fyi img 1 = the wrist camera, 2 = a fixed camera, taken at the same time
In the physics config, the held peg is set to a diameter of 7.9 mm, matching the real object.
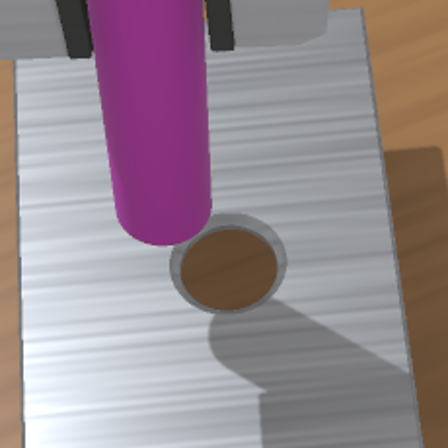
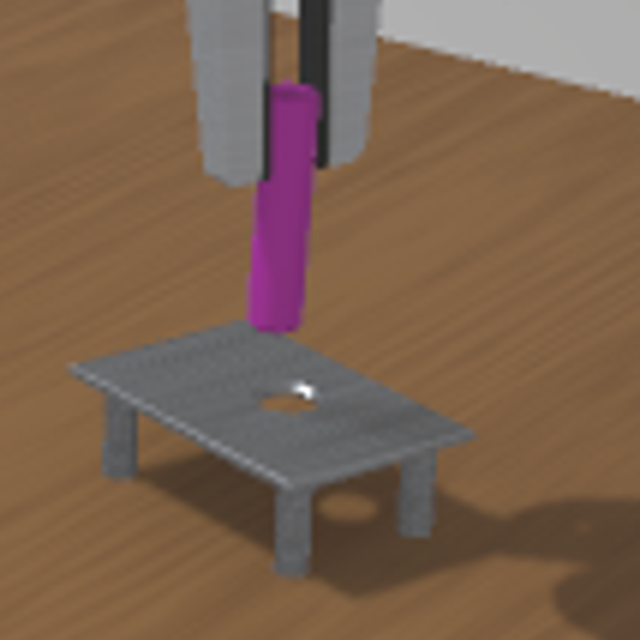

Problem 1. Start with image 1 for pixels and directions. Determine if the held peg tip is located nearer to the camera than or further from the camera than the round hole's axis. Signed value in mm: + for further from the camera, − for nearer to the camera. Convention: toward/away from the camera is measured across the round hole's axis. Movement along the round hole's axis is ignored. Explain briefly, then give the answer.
Image 1: lower end at (164, 209), round hole at (228, 263)
Image 2: lower end at (274, 326), round hole at (287, 397)
Let g be the gap along the axis, d the offset away from image 1's camera, and s the offset to the right in image 1
s ≈ -4.6 mm
In image 1 it looks 5.0 mm out along the axis: 0.5 g + 0.86 d + 0.03 s = 5.0
In image 2 it looks 9.9 mm out along the axis: 0.92 g + 0.28 d + 0.27 s = 9.9
Solving: g = 12.5 mm, d = -1.3 mm
So: -1.3

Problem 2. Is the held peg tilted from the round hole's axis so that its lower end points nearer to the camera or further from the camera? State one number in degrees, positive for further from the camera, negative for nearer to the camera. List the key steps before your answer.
Lower end at (164, 209)
20 mm back along its center line: (150, 55)
If it were straight, that would be at (134, 61)
The difference has a component of 3.3 px further from the camera
At about 11.39 px/mm, that's 3.3 / 11.39 = 0.3 mm
Its top leans asin(0.3 / 20) = 1° that way, so its lower end points nearer to the camera
So: -1

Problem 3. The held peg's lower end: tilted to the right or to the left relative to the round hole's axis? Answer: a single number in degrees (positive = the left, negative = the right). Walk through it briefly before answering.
Lower end at (164, 209)
20 mm back along its center line: (150, 55)
If it were straight, that would be at (134, 61)
The difference has a component of 16.2 px to the right
At about 14.07 px/mm, that's 16.2 / 14.07 = 1.2 mm
Its top leans asin(1.2 / 20) = 3° that way, so its lower end points to the left
So: 3

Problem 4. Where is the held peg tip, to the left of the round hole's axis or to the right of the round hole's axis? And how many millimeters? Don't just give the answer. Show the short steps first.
Lower end at (164, 209), round hole at (228, 263)
Gap along the axis ≈ 12.5 mm
Pushed straight in, it lands at (178, 284)
Its miss has a component of 52.2 px to the left
Scale that way ≈ 11.25 px/mm
Offset = 52.2 / 11.25 = 4.6 mm
So: 4.6 mm left

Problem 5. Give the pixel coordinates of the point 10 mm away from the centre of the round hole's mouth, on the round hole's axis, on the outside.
(219, 203)

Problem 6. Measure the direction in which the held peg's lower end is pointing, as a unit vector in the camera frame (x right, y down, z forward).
[-0.03, 0.45, 0.89]

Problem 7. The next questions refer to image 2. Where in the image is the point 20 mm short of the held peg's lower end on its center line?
(284, 188)

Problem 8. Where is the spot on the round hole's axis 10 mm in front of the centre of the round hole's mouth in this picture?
(290, 332)

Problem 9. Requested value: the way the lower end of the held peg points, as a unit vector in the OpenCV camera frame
[-0.07, 0.89, 0.44]

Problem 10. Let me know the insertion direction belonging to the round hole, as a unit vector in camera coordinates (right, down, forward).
[-0.04, 0.87, 0.49]

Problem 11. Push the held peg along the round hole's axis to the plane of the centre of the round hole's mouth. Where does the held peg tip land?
(270, 408)
